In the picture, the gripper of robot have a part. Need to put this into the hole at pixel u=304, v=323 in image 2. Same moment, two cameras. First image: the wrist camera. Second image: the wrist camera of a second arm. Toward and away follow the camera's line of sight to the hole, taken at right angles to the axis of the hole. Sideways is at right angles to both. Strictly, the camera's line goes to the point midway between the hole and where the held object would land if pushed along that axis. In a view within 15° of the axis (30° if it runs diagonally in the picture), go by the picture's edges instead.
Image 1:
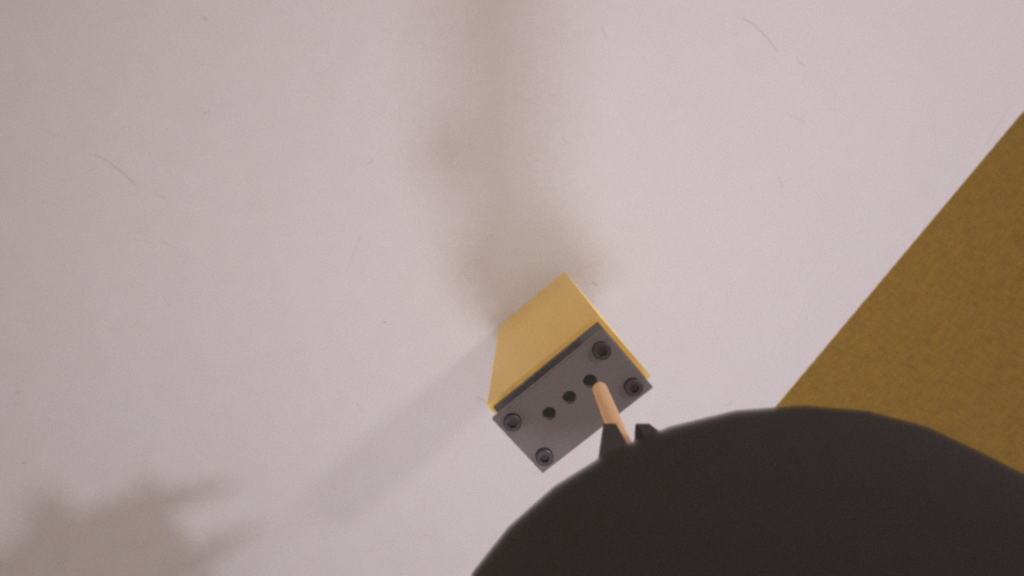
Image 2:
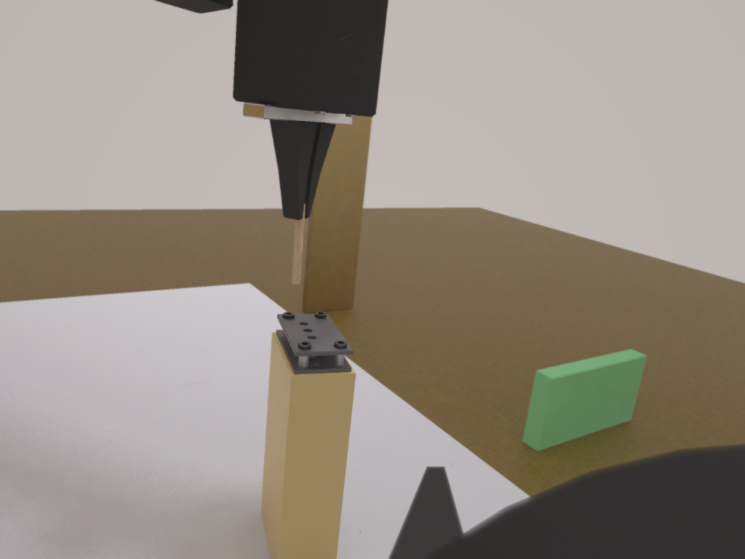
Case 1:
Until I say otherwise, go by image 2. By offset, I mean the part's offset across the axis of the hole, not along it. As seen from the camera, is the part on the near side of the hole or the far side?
far
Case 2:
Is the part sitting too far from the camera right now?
Yes
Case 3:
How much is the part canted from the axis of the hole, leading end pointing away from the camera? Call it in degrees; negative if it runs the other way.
1
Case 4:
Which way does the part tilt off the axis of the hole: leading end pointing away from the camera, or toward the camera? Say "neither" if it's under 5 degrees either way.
neither
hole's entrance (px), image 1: (590, 380)
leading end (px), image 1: (599, 389)
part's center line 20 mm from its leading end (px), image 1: (611, 418)
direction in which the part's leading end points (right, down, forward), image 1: [0.04, -0.17, 0.98]
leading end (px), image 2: (296, 283)
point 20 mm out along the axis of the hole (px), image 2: (306, 289)
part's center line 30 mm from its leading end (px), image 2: (299, 229)
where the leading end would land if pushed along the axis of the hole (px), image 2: (293, 321)
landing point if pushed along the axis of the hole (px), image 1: (588, 364)
